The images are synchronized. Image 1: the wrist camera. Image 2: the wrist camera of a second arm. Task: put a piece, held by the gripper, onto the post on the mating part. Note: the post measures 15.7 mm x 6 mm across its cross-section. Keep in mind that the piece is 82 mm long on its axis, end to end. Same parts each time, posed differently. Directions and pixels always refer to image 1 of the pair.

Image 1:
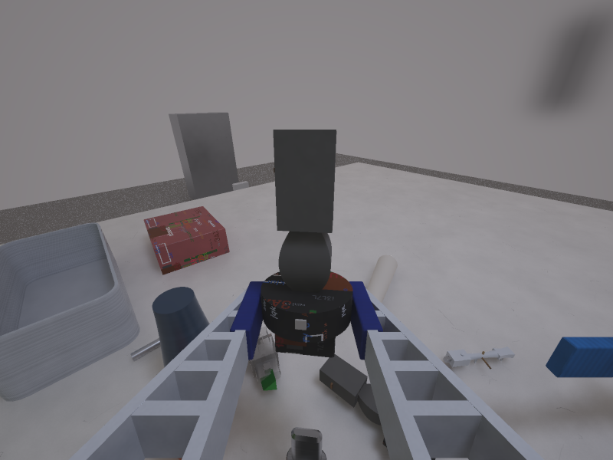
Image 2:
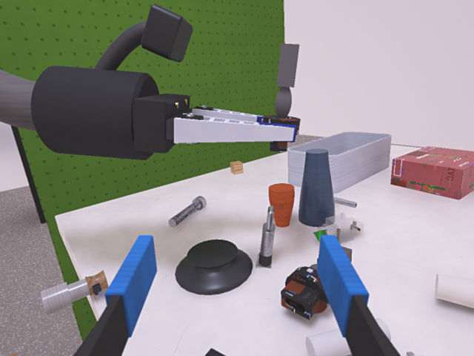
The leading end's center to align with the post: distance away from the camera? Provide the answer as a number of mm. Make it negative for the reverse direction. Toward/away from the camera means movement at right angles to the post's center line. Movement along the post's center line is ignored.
0

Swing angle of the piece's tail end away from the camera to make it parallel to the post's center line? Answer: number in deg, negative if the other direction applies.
0.3

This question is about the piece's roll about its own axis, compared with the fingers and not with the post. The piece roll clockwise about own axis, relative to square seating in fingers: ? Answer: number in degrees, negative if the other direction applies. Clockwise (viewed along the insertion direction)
7.1

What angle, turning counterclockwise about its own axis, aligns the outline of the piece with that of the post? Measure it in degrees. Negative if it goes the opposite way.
0.0

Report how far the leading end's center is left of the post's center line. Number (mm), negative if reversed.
0

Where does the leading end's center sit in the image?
(306, 342)

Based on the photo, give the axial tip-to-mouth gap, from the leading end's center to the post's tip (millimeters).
57 mm

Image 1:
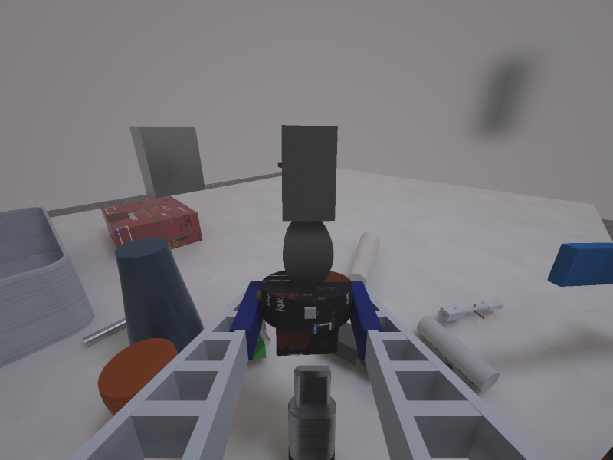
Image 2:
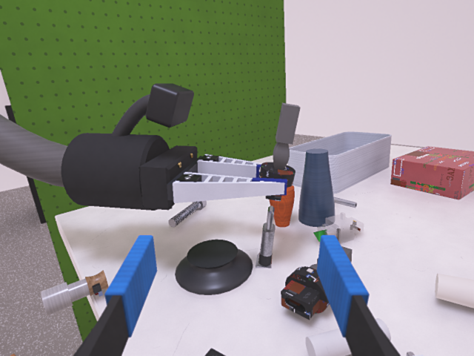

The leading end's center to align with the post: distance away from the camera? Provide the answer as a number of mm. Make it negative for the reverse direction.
0

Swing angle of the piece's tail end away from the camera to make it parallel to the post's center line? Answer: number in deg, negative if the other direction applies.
-4.3

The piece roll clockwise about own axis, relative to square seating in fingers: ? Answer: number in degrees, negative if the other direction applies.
-4.0

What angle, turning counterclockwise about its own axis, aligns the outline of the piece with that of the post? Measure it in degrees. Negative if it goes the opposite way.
-4.0

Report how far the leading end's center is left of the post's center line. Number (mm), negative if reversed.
3

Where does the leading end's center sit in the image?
(306, 343)

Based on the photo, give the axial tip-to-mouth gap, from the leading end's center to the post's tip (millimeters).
12 mm

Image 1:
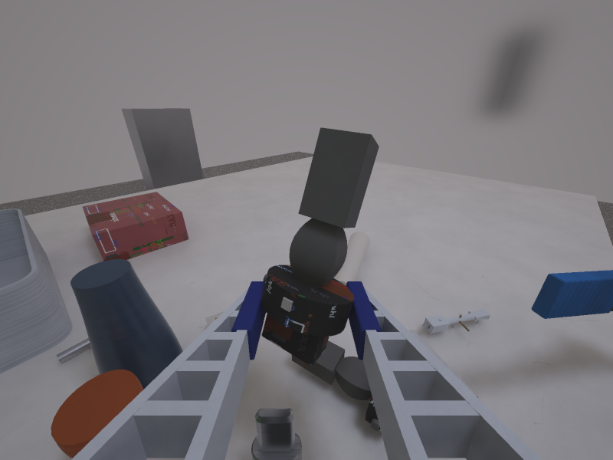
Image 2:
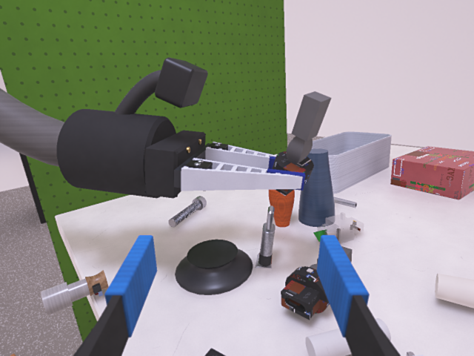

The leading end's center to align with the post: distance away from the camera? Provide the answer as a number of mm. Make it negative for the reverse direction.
-9

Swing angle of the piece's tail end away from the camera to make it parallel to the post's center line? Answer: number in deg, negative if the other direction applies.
-7.5

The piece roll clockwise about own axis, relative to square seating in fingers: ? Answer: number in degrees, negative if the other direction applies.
27.2

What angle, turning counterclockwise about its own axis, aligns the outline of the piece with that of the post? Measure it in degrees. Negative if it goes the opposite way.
28.4

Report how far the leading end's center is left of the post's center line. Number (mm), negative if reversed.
-9

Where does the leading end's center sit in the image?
(293, 342)

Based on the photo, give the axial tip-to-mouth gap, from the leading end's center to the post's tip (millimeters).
25 mm

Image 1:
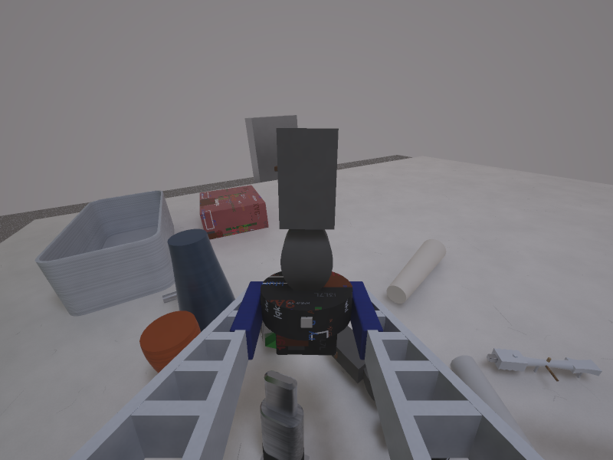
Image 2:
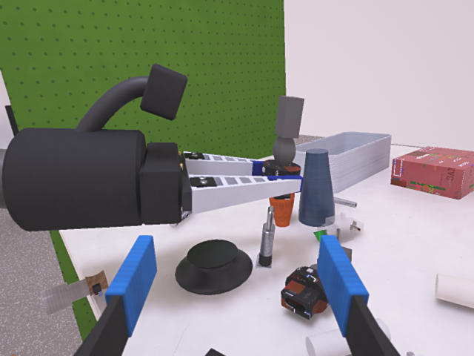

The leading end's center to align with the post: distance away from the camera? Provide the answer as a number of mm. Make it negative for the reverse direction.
1

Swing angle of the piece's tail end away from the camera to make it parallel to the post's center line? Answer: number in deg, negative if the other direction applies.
-0.7

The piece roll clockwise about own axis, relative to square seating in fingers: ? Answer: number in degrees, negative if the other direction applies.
0.0

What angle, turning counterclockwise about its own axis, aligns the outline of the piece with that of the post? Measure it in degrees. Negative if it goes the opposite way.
-21.8

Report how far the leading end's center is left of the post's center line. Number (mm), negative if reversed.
-11

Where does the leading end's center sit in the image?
(306, 342)

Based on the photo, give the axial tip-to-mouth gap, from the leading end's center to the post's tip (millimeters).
19 mm
